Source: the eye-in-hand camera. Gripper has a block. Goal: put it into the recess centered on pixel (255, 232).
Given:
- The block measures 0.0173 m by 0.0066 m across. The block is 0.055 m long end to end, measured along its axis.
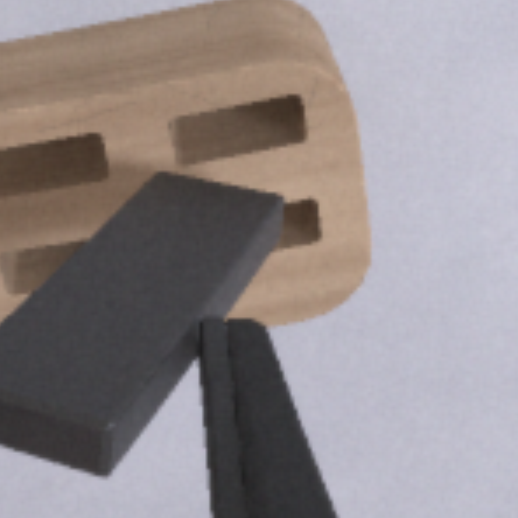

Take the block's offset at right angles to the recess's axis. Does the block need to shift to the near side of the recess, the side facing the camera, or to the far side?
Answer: far

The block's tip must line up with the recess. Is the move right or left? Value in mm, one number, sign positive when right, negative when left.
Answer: 4

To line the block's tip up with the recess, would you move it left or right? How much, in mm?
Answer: right, 4 mm

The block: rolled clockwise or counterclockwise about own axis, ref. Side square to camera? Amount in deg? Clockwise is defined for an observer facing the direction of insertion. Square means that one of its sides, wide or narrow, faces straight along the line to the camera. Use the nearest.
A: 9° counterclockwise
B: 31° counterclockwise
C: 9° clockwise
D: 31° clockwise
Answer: B

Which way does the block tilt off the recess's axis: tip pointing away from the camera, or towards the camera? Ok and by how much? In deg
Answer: away, 12°

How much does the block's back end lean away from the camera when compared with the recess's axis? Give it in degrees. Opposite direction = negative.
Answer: -12

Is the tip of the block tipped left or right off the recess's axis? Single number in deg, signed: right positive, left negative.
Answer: 22

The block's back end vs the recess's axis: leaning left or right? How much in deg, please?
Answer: left, 22°

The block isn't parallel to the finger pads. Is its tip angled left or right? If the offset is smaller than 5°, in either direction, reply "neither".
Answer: right

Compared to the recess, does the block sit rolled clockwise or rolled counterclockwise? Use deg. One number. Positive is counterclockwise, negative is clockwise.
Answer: -13
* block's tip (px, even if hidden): [219, 203]
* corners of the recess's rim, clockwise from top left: [186, 221], [316, 196], [322, 241], [195, 265]
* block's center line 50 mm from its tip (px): [46, 402]
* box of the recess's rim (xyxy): [186, 196, 322, 265]
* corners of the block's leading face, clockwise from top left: [163, 173], [281, 196], [277, 234], [160, 209]
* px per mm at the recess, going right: 7.2
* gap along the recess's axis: 11 mm
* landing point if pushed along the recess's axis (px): [213, 163]
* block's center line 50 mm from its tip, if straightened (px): [258, 474]
